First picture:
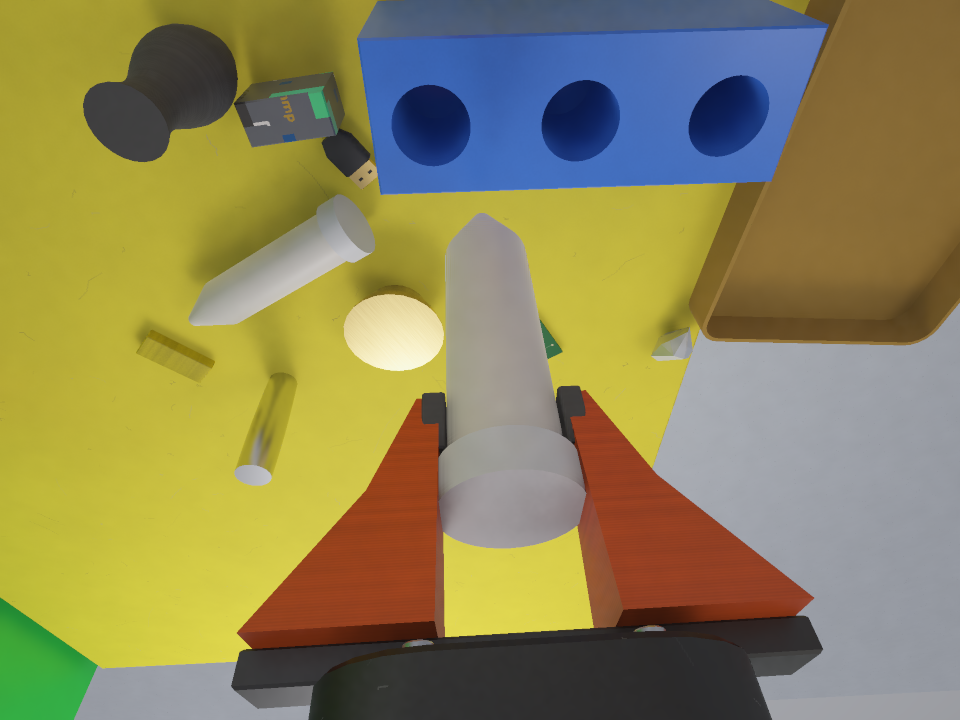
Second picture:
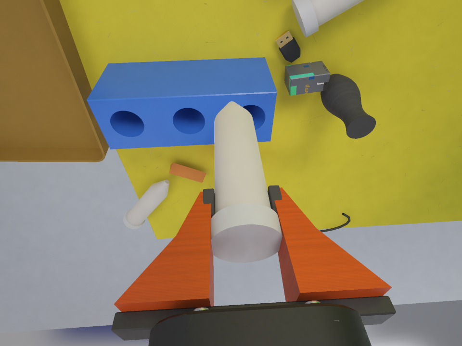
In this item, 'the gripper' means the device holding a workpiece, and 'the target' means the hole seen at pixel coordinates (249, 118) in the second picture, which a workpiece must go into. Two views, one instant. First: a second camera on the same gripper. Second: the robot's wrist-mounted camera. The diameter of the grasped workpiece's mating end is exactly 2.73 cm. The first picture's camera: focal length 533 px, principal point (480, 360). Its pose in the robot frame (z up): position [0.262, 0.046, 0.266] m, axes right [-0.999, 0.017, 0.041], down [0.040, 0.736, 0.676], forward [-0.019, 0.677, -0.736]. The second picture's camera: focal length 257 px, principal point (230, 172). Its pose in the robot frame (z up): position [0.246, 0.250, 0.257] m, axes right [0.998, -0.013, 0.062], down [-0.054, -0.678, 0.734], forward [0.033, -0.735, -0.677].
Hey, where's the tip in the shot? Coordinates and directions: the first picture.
(481, 221)
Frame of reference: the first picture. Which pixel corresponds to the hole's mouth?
(431, 127)
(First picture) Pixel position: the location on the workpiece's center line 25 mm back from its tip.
(485, 260)
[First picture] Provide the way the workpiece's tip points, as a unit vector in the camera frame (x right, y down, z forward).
[-0.05, -0.71, 0.71]
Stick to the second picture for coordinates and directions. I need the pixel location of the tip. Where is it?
(231, 105)
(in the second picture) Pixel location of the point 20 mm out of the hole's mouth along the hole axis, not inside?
(252, 132)
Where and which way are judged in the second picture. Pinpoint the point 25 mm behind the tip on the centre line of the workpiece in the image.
(233, 124)
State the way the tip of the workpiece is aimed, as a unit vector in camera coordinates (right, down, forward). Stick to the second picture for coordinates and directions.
[-0.05, -0.71, 0.71]
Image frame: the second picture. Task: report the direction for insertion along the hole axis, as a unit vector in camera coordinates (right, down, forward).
[-0.06, -0.73, 0.68]
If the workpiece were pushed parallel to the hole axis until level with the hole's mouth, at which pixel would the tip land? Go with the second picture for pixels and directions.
(230, 92)
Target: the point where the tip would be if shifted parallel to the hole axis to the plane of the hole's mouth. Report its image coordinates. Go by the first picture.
(479, 196)
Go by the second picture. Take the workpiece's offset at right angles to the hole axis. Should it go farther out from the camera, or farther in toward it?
Farther out from the camera, 29.3 mm.
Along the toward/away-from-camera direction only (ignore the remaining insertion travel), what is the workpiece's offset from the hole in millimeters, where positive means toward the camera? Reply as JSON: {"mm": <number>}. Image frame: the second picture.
{"mm": 29.3}
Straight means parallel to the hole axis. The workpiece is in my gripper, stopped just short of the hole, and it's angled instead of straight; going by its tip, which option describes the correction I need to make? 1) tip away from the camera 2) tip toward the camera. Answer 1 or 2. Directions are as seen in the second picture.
2
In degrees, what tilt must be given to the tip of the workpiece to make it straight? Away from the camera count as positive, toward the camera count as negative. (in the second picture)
-2°
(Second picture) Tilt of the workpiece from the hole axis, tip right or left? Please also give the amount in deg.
0°
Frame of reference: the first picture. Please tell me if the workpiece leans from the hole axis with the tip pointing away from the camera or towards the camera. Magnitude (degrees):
2° towards
